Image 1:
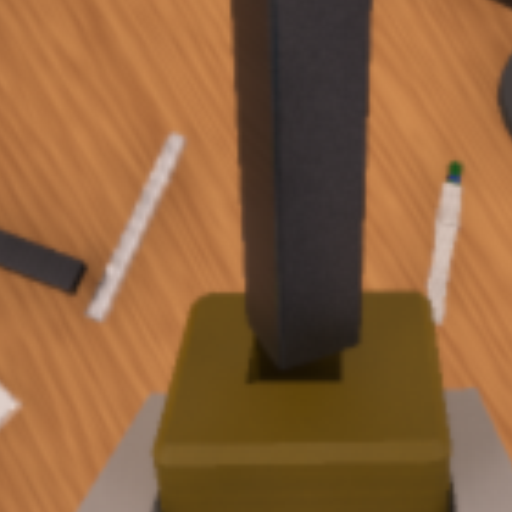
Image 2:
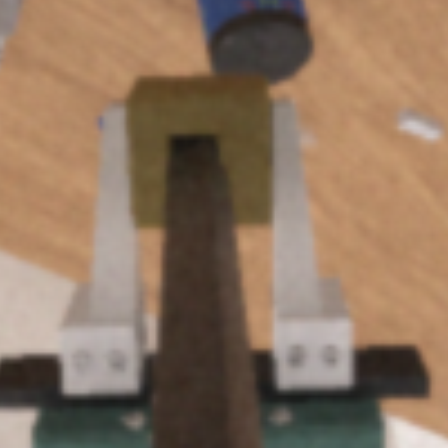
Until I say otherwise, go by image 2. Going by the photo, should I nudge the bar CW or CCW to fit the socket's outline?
Nudge it 28° CW.
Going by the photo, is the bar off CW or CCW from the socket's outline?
It's off 28° CCW.
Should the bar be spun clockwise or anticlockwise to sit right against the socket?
clockwise
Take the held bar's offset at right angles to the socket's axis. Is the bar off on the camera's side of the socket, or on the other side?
the other side
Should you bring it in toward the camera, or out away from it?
In toward the camera
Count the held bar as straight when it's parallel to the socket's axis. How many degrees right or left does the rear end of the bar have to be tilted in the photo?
2° left.
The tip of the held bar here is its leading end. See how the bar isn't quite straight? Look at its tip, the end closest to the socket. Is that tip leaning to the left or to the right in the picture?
Left
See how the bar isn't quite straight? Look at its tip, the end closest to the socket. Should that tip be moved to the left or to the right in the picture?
Right
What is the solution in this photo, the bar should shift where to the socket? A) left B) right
A
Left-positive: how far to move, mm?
1 mm
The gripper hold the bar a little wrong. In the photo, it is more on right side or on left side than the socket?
Right side
